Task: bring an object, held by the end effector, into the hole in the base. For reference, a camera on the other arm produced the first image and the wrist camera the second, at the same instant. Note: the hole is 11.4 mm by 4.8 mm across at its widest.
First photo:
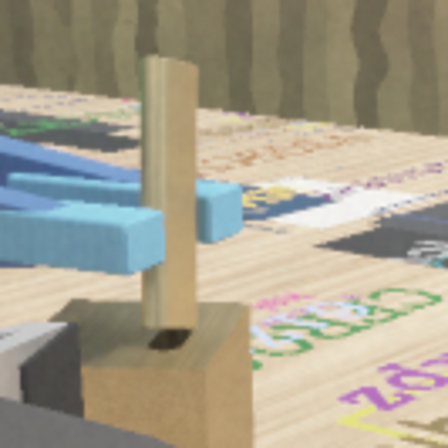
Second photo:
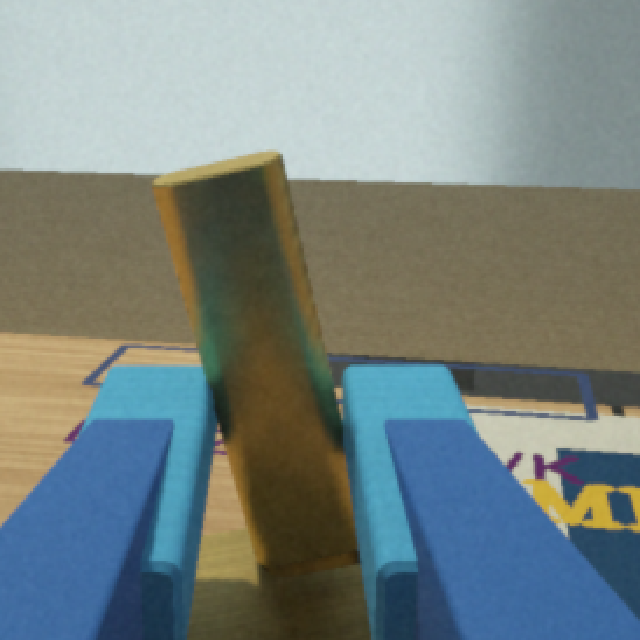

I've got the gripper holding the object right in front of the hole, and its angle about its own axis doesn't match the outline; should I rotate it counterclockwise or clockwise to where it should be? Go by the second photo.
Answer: Rotate it 20° counterclockwise.
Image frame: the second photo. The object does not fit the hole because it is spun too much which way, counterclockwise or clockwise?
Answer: clockwise
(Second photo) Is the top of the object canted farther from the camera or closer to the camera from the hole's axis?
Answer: Closer
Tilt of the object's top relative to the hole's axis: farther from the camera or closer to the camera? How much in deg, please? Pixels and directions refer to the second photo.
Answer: 6° closer
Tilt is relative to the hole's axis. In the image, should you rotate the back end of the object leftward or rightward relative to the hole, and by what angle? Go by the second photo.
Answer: Rightward, 12°
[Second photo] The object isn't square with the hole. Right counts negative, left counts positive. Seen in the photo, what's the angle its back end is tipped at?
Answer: 12°
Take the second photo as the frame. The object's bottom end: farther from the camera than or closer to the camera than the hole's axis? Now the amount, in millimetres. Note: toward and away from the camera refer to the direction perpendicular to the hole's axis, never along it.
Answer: 0.6 mm closer
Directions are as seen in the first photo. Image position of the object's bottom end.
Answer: (169, 328)
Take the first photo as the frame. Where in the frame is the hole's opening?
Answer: (170, 339)
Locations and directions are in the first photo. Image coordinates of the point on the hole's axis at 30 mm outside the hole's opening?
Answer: (160, 123)
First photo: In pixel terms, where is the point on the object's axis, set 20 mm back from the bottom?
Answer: (168, 184)
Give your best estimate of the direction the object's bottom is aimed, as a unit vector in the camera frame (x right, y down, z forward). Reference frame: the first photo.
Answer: [-0.01, 1.00, 0.05]
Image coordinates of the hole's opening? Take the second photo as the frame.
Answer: (319, 557)
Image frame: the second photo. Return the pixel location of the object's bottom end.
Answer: (311, 547)
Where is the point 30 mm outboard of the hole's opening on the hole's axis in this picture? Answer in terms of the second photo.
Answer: (323, 244)
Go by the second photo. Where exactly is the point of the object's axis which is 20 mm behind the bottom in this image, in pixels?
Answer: (263, 356)
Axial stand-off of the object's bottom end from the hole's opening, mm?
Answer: 1.3 mm
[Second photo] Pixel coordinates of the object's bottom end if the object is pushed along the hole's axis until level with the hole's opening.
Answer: (311, 560)
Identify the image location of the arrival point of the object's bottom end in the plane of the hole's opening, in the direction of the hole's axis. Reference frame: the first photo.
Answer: (169, 337)
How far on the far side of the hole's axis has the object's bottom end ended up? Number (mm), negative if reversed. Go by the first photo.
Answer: 0.9
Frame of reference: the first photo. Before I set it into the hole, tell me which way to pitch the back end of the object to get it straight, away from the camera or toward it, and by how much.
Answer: Toward the camera by 14°
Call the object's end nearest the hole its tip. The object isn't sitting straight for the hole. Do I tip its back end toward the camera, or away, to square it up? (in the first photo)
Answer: Toward
